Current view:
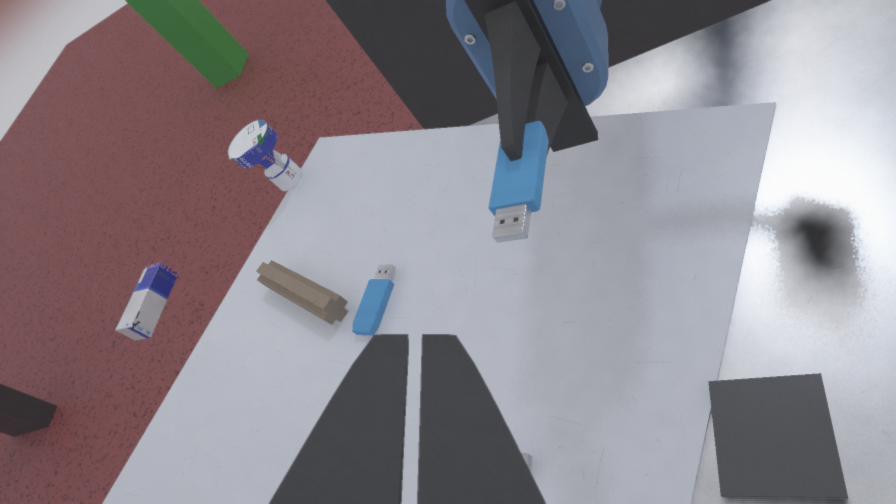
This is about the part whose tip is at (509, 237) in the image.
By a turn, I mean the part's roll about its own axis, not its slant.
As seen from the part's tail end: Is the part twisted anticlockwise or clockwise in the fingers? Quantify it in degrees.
0°
